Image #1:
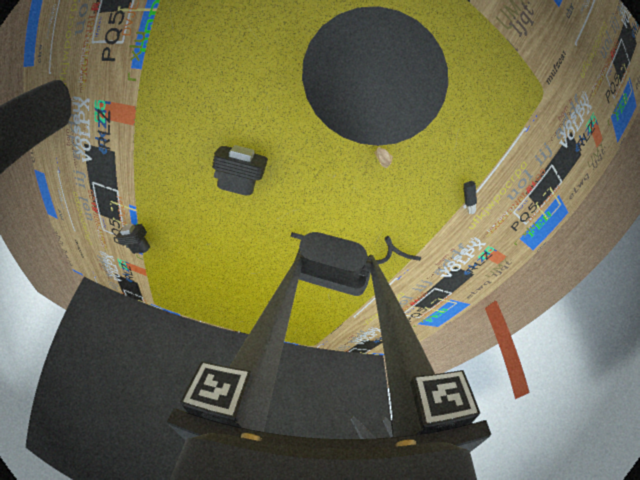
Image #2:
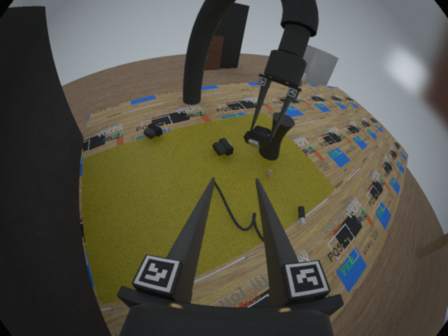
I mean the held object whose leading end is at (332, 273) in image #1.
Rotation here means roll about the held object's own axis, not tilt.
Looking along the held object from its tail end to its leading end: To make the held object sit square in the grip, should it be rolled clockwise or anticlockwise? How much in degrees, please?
15.0° anticlockwise
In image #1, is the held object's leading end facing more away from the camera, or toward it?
Away
